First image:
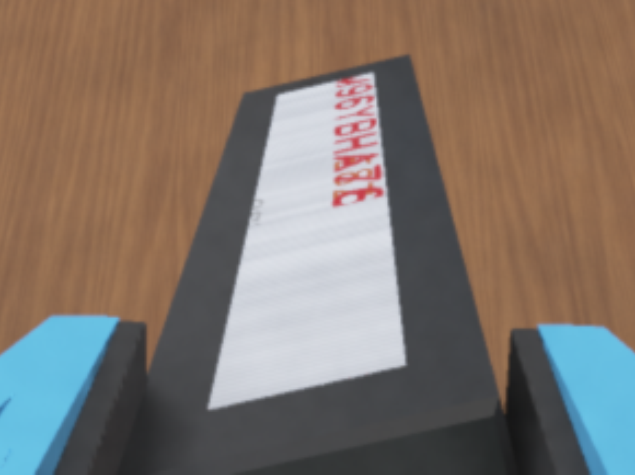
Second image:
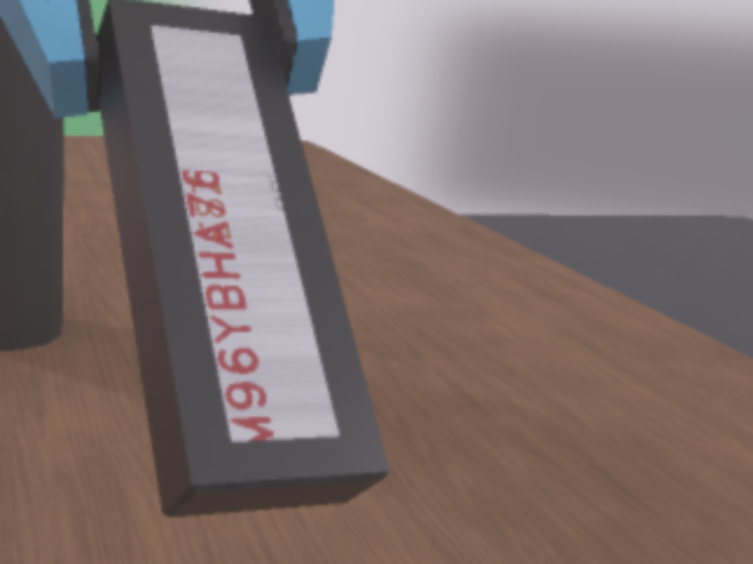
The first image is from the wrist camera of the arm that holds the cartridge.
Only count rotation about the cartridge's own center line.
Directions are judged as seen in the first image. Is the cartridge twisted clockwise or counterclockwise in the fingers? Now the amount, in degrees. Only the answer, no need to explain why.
counterclockwise, 15 degrees
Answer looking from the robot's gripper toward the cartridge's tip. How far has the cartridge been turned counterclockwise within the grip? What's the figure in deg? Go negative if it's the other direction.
15
